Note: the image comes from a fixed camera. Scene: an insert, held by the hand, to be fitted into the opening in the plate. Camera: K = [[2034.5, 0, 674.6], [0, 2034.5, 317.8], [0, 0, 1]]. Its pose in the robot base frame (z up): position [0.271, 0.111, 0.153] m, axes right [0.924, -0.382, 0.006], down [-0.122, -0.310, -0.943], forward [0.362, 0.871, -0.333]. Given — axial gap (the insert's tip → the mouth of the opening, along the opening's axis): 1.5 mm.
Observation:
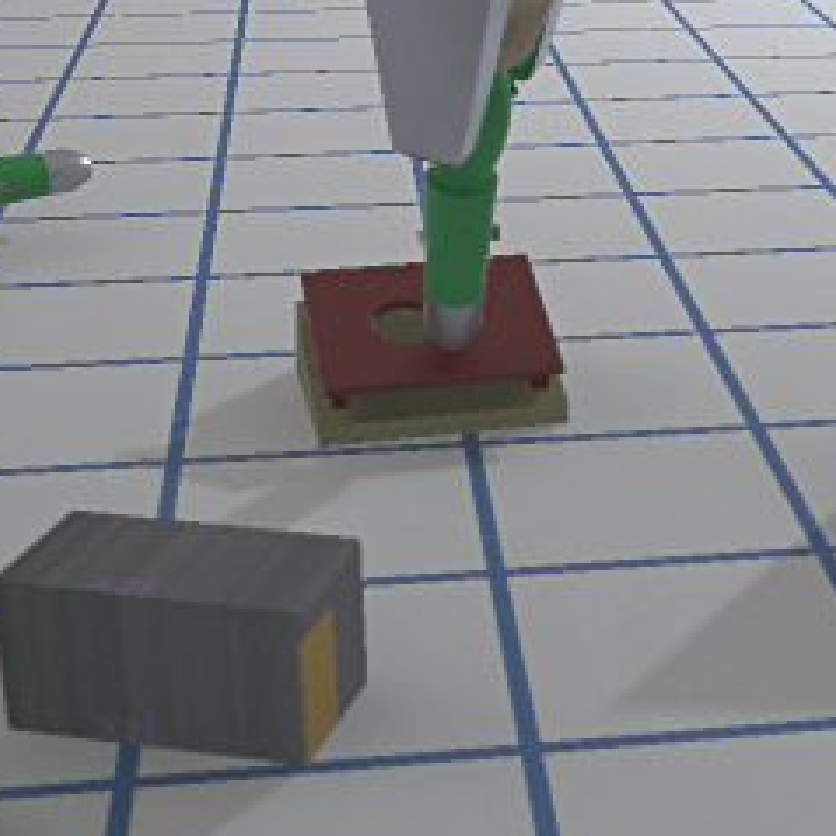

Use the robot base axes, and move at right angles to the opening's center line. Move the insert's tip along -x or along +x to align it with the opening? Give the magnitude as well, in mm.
-x, 6.2 mm

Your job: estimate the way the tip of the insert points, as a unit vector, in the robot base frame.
[0.01, 0.31, -0.95]

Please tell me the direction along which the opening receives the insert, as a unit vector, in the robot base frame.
[0.04, 0.34, -0.94]

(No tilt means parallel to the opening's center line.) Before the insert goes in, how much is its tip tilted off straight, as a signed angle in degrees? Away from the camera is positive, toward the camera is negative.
-2°

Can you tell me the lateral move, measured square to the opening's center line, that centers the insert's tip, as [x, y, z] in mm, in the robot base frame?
[-6.2, 8.5, 2.9]

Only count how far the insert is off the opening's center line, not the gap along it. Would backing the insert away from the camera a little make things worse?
No

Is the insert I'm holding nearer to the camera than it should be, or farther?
It's nearer than it should be.

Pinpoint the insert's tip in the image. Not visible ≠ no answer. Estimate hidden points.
[451, 339]

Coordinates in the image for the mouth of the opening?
[406, 321]

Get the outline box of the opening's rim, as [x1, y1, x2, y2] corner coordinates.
[373, 300, 439, 342]

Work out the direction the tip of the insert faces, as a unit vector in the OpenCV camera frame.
[-0.12, 0.80, 0.59]

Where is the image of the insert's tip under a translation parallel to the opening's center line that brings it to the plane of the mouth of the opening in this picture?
[451, 345]

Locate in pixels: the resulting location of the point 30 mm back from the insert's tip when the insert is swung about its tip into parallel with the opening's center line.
[456, 209]
